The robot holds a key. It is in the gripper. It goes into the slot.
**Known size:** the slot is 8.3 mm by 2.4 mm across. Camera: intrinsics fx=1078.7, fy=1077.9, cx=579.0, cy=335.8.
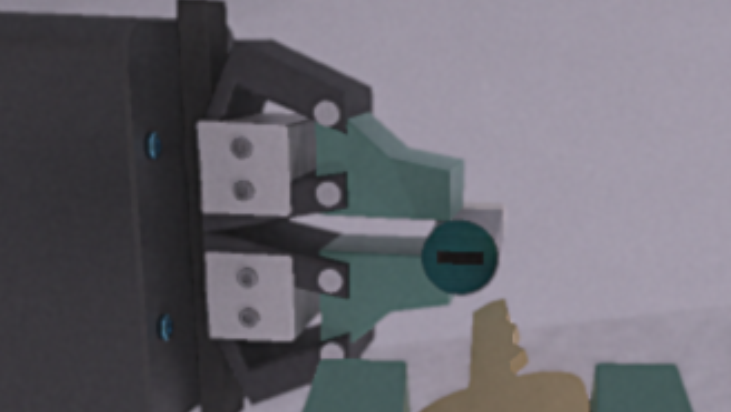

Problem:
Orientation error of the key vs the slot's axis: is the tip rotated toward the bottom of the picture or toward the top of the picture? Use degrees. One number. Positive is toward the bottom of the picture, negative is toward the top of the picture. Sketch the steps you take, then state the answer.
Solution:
Tip at x=499, y=306
30 mm back along its center line: x=500, y=381
If it were straight, that would be at x=489, y=361
The difference has a component of 20.2 px toward the bottom of the picture
At about 7.2 px/mm, that's 20.2 / 7.2 = 2.8 mm
Its tail end leans asin(2.8 / 30) = 5° that way, so its tip points toward the top of the picture
So: -5

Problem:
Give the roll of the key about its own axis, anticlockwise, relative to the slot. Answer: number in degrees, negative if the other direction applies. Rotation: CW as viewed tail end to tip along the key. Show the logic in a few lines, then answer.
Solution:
Across its tip, its midline runs from x=492, y=307 to x=506, y=304
Matched to the slot, that would run from x=491, y=305 to x=507, y=306
So it's rolled about 15° anticlockwise
So: 15

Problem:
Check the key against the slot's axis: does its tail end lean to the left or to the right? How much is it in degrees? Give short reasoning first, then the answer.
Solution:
Tip at x=499, y=306
30 mm back along its center line: x=500, y=381
If it were straight, that would be at x=489, y=361
The difference has a component of 10.5 px to the right
At about 7.57 px/mm, that's 10.5 / 7.57 = 1.4 mm
Its tail end leans asin(1.4 / 30) = 3° that way, so its tip points to the left
So: 3° right

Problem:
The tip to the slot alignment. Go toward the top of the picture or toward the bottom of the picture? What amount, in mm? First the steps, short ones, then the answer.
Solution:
Tip at x=499, y=306, slot at x=460, y=258
Gap along the axis ≈ 24.6 mm
Pushed straight in, it lands at x=505, y=272
Its miss has a component of 15.0 px toward the bottom of the picture
Scale that way ≈ 5.44 px/mm
Offset = 15.0 / 5.44 = 2.8 mm
So: 2.8 mm up
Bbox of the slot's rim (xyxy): [437, 250, 483, 265]
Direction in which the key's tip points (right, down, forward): [-0.07, -0.36, 0.93]
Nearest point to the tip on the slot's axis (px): x=447, y=289
